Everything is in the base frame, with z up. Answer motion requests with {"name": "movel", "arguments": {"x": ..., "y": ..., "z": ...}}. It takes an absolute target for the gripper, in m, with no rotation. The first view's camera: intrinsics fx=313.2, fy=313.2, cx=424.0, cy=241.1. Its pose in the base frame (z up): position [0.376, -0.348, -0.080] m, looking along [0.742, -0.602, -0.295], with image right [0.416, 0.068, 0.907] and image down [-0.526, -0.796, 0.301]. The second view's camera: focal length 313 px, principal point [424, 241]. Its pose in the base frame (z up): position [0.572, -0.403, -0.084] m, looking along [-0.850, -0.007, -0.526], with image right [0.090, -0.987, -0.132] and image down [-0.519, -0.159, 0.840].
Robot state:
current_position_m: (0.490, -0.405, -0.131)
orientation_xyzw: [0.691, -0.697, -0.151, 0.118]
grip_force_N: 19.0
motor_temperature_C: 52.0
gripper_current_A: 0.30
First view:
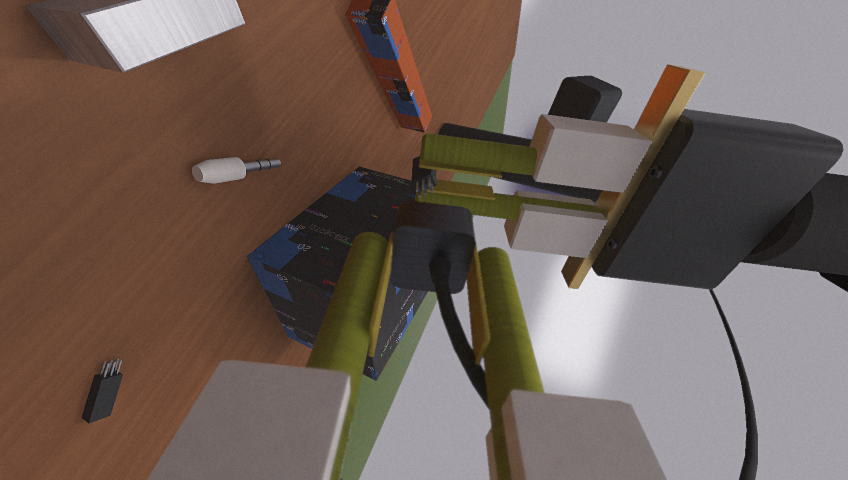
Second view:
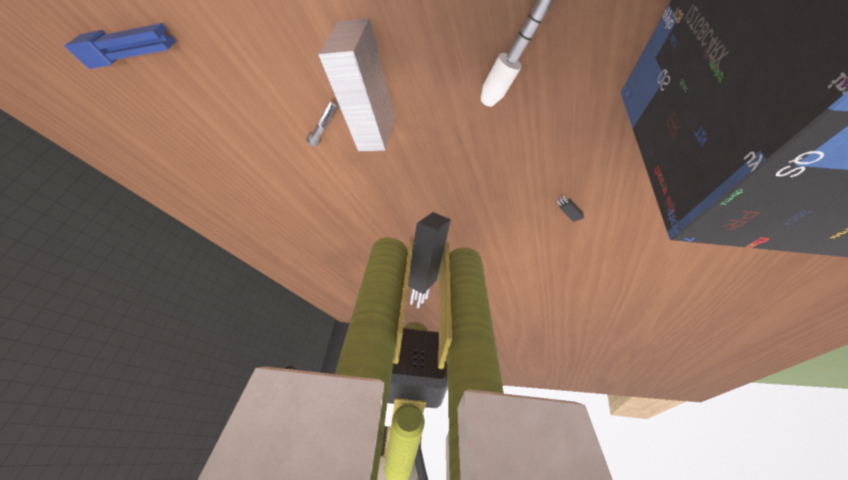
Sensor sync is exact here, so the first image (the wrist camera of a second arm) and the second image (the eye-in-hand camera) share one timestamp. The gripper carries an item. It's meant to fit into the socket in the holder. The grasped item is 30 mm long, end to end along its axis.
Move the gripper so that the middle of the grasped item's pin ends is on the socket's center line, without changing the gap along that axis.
{"name": "movel", "arguments": {"x": 0.492, "y": -0.408, "z": -0.125}}
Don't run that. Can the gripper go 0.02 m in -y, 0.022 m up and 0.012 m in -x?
{"name": "movel", "arguments": {"x": 0.478, "y": -0.425, "z": -0.109}}
